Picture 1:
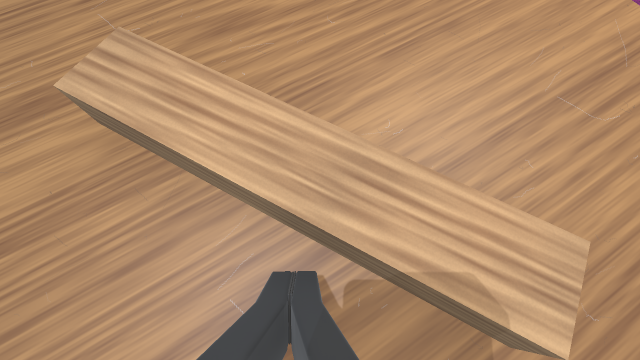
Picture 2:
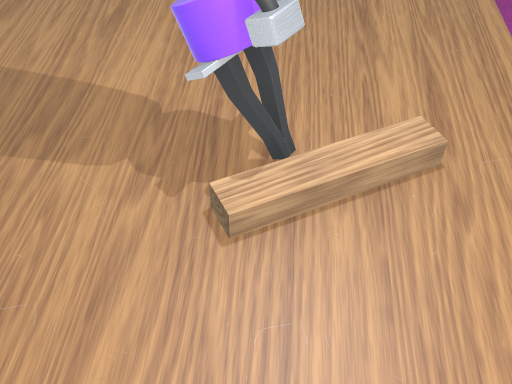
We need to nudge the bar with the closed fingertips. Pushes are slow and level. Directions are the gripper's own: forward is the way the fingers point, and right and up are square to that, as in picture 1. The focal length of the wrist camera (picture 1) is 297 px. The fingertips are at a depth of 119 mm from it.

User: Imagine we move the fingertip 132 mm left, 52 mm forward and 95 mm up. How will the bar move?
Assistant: It slides along with almost no turn.
